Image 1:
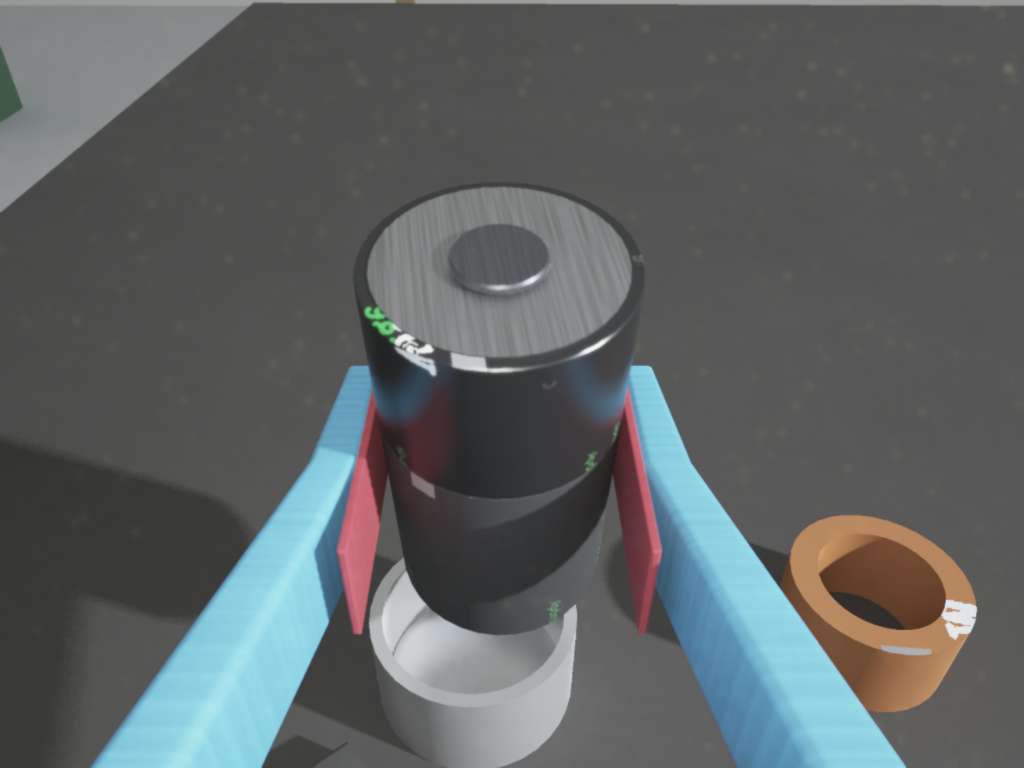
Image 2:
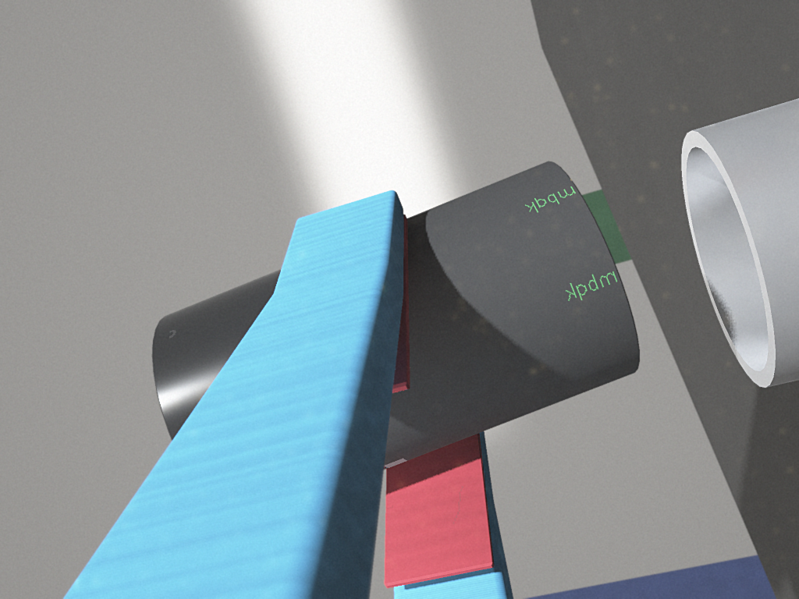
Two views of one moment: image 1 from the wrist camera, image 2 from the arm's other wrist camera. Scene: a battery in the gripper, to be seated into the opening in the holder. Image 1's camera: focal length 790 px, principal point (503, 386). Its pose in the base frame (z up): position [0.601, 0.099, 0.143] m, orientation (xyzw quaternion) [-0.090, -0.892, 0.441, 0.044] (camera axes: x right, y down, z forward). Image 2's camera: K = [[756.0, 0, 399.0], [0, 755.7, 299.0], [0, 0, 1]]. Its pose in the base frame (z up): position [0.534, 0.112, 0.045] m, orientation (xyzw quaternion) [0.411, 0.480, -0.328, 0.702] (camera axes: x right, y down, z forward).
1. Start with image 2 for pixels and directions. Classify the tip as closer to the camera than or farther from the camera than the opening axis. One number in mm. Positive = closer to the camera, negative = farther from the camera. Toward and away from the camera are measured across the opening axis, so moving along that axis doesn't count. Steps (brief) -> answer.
Image 2: tip at (590, 266), opening at (723, 259)
Image 1: tip at (500, 543), opening at (473, 611)
Let g be the gap along the axis, d the offset away from image 2's camera, and s the offset downward in image 2
s ≈ -4.0 mm
In image 2 it looks 17.4 mm out along the axis: 0.98 g + 0.2 d = 17.4
In image 1 it looks 5.1 mm across the axis (right is positive): -0.57 d - 0.82 s = 5.1
Solving: g = 18.4 mm, d = -3.2 mm
So: 3.2
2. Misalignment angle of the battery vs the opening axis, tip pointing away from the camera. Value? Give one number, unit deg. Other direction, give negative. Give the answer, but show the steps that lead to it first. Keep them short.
If it were straight, the battery would be seen about 87° from end-on
It's seen about 79° from end-on
Its rear end leans 87 - 79 = 8° closer to the camera, so its tip points farther from the camera
So: 8
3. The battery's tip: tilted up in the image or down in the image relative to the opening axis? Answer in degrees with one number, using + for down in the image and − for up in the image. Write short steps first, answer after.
Tip at (590, 266)
20 mm back along its center line: (462, 316)
If it were straight, that would be at (458, 302)
The difference has a component of 15.3 px down in the image
At about 6.7 px/mm, that's 15.3 / 6.7 = 2.3 mm
Its rear end leans asin(2.3 / 20) = 7° that way, so its tip points up in the image
So: -7
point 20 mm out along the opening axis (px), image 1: (470, 537)
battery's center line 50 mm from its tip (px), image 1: (499, 332)
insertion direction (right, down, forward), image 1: [0.00, 0.79, 0.61]
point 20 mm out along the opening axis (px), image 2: (586, 295)
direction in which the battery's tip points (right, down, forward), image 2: [0.93, -0.37, -0.05]
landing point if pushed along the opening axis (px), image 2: (720, 231)
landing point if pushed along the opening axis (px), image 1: (501, 611)
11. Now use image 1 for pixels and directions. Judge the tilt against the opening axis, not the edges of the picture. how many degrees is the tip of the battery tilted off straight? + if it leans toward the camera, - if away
-11°
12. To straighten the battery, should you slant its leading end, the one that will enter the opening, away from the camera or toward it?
toward
